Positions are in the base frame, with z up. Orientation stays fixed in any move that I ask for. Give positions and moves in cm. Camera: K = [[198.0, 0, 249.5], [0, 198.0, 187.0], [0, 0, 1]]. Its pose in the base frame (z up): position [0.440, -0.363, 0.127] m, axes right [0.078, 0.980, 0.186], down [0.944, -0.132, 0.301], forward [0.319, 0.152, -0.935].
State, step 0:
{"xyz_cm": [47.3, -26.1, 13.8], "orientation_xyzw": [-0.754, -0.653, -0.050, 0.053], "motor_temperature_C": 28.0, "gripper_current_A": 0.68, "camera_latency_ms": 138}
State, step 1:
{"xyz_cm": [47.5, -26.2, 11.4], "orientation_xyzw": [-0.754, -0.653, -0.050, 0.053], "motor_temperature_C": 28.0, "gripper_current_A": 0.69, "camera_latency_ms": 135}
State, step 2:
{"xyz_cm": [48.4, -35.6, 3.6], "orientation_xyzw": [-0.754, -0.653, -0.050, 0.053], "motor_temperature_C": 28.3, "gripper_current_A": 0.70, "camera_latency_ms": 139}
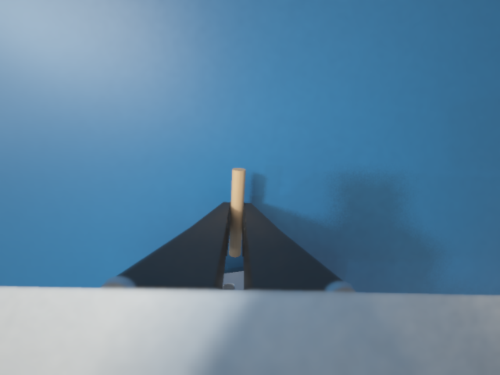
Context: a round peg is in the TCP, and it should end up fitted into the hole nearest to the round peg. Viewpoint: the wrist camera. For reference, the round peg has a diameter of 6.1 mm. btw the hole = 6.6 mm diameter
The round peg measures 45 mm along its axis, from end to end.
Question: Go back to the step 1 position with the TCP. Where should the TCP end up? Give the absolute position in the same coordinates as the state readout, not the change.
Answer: [47.5, -26.2, 11.4]
